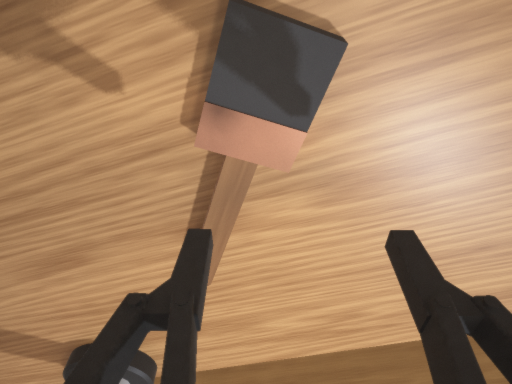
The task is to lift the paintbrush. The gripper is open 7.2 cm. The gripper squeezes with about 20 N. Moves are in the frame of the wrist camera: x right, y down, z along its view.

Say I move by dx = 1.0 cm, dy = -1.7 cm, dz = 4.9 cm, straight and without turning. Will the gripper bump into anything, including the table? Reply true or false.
false

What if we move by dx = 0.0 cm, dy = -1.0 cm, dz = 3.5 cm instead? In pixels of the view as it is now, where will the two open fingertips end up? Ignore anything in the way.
(221, 209) and (360, 209)

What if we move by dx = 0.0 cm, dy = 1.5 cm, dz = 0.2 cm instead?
(213, 272) and (384, 273)

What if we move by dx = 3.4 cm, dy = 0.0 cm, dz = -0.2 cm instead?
(294, 238) and (471, 239)

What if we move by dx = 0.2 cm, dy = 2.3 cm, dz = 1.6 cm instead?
(221, 283) and (377, 284)
